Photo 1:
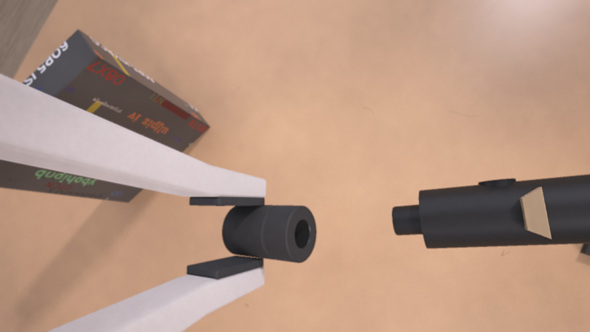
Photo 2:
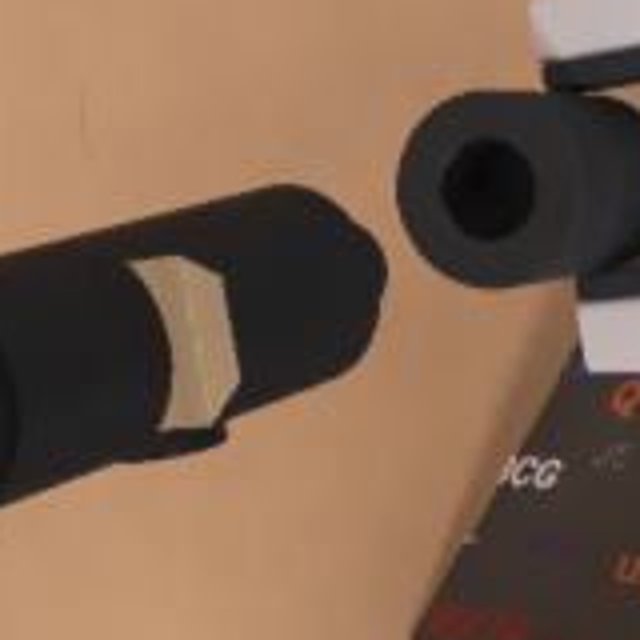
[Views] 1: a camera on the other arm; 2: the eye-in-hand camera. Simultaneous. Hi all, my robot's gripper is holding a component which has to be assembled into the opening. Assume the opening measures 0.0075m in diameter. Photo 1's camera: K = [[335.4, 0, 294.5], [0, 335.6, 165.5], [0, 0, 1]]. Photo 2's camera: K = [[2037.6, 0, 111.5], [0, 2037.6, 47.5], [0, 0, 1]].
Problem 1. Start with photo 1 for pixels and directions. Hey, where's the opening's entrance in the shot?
(302, 234)
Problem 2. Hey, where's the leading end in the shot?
(395, 220)
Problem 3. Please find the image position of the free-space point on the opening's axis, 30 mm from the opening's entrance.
(418, 242)
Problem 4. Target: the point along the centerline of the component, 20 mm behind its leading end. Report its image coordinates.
(495, 214)
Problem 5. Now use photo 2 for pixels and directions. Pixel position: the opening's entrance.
(486, 189)
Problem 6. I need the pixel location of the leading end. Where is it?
(346, 267)
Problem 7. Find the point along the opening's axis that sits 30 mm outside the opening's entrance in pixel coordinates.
(306, 202)
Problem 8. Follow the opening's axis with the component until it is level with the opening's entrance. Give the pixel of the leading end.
(490, 248)
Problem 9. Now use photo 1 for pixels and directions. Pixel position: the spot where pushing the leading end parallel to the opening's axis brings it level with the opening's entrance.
(303, 217)
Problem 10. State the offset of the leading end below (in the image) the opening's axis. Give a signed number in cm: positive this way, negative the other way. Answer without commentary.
-0.44
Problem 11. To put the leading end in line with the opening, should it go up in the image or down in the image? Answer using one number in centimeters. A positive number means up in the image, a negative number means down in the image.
-0.44
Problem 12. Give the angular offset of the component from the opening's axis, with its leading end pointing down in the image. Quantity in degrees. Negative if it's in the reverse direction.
+6
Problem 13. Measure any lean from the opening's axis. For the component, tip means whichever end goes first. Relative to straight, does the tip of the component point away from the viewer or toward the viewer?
toward
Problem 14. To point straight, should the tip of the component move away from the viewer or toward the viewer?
away
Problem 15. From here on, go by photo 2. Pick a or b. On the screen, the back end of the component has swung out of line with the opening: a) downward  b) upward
a
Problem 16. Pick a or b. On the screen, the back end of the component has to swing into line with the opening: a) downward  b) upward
b
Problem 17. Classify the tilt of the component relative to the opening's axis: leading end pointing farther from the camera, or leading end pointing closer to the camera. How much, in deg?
7 degrees closer
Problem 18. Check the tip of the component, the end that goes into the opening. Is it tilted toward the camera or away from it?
Toward the camera
